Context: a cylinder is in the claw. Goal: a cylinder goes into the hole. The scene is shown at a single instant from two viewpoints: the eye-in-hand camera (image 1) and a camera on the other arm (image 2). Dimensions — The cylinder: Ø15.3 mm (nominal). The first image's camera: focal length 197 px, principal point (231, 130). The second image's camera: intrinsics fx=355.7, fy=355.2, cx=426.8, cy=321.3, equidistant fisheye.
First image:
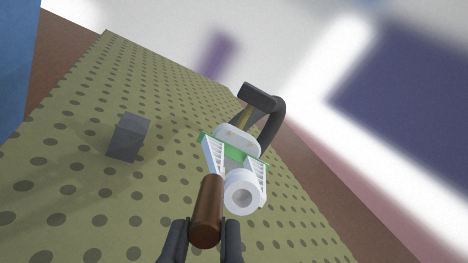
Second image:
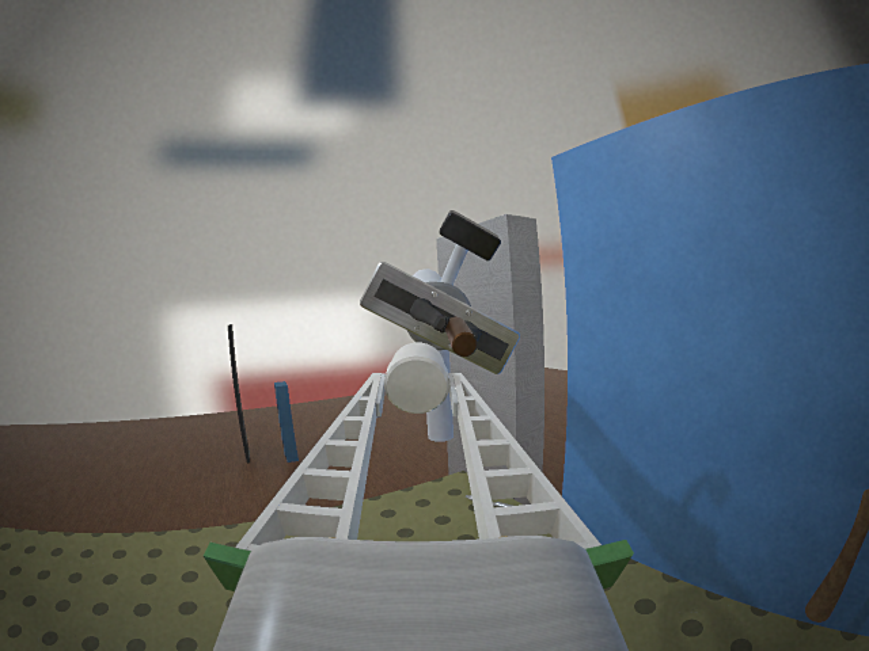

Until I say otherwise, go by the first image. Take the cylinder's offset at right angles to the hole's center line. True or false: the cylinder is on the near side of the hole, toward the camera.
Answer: True
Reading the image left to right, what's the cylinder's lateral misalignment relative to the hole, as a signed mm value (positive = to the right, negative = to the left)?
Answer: -20.7 mm
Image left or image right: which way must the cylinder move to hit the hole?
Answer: Image right
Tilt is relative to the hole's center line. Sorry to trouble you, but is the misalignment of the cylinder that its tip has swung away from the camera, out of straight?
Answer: No
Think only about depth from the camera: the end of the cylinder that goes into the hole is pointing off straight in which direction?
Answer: Toward the camera
